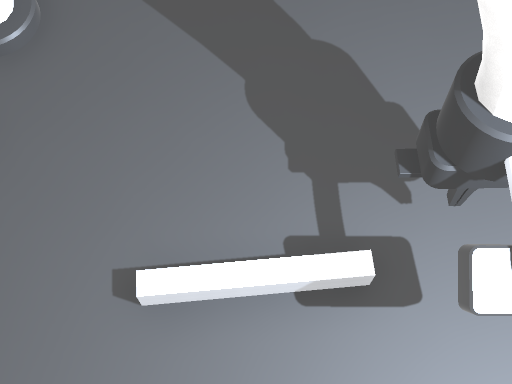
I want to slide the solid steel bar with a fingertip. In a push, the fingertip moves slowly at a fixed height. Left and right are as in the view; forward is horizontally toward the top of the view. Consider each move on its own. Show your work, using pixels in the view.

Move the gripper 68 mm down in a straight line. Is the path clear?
Path of the gripper's tip: (453, 200) to (431, 230)
Height above the table: 56 mm to -12 mm
After 56 mm, a finger hits the table at (433, 220).
Answer: No.

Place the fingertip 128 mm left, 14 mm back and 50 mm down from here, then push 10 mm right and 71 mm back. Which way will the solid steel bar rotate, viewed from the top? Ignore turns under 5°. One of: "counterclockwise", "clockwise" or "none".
Center of mass: (255, 277)
Path: (287, 238) to (301, 322)
Looking along the push, its line passes 32 mm left of the center of mass.
Pushing on the left turns it clockwise.
Answer: clockwise

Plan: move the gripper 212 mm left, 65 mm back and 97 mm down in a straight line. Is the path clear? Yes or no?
Path of the gripper's tip: (453, 200) to (190, 310)
Height above the table: 56 mm to -41 mm
After 111 mm, a finger hits the solid steel bar at (332, 259).
Answer: No
